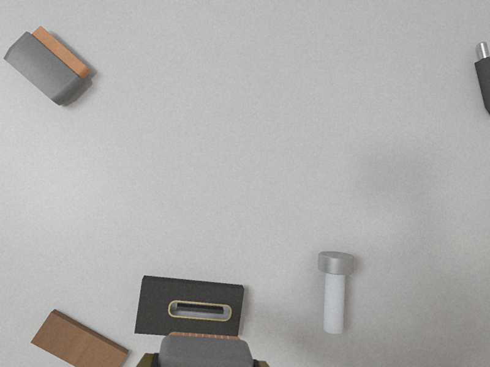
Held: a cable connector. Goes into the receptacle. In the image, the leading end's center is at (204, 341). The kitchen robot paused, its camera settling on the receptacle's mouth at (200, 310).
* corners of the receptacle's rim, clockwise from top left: (170, 301), (230, 306), (229, 320), (168, 315)
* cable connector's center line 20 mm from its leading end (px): (206, 364)
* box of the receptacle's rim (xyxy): [168, 301, 230, 320]
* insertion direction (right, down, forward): [-0.15, 0.00, 0.99]
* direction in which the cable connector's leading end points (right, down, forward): [-0.15, 0.01, 0.99]
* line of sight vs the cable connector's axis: 24°
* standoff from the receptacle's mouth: 38.9 mm
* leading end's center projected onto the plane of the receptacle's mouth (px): (202, 310)

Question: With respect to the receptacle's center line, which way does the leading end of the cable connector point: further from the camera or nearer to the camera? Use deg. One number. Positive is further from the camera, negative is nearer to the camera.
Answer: 1

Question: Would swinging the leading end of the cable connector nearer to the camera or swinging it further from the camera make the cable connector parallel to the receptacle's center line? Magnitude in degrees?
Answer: nearer, 1°

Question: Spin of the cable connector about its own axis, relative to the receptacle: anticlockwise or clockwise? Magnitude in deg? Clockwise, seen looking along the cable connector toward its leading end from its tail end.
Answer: 0°
